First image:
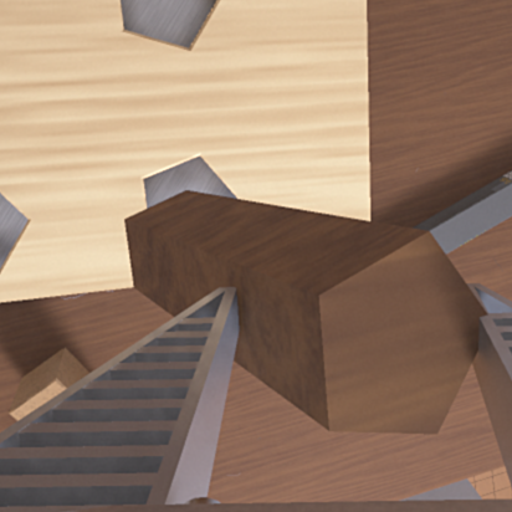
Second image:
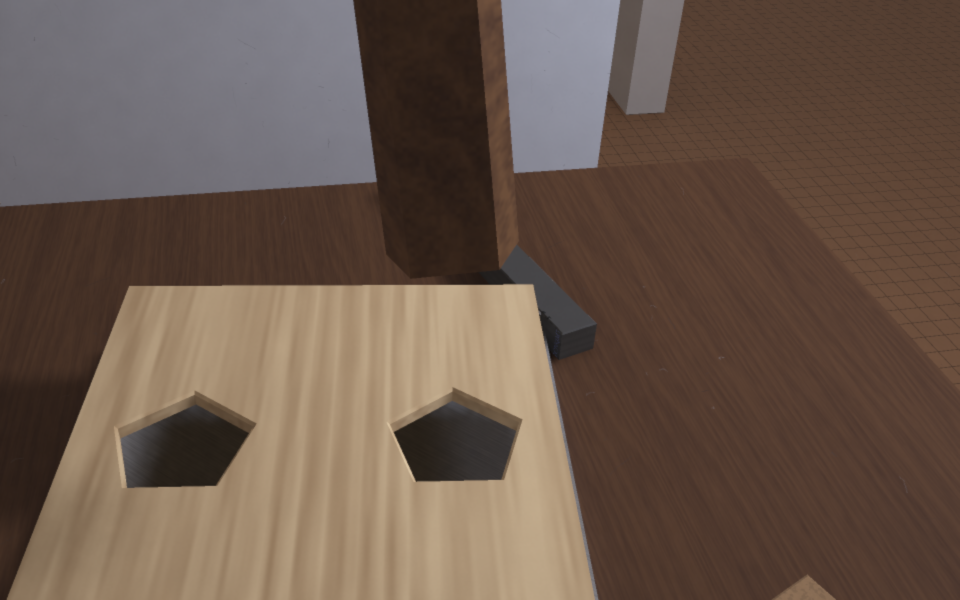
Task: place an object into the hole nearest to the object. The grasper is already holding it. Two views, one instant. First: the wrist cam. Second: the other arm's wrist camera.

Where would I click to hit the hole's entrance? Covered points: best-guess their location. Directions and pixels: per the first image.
x=189, y=205
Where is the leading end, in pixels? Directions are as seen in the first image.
x=175, y=246
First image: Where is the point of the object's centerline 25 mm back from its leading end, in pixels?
x=199, y=256
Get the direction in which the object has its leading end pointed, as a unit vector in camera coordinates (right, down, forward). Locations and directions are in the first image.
[-0.49, -0.16, 0.86]
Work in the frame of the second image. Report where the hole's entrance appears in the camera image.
x=455, y=436
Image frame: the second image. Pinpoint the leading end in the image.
x=453, y=254
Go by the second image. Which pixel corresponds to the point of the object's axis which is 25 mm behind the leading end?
x=444, y=164
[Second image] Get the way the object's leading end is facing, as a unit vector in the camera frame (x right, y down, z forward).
[0.09, 0.92, 0.37]
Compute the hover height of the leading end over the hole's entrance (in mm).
77.9
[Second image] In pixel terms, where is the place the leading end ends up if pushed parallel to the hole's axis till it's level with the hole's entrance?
x=446, y=454
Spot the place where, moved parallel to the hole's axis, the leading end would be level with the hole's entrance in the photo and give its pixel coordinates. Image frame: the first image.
x=169, y=199
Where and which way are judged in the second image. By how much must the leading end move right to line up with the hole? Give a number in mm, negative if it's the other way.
2.9
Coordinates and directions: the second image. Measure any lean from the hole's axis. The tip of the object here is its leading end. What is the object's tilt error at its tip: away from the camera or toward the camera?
The tip is off by 15° toward the camera.
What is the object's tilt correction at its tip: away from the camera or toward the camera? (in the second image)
The tip needs 15° away from the camera.
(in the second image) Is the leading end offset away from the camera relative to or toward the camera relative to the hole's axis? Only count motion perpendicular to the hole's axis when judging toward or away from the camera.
toward
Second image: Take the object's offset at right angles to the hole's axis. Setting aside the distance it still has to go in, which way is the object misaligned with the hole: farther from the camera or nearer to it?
Nearer
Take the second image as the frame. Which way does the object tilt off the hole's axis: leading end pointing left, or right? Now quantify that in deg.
8° right
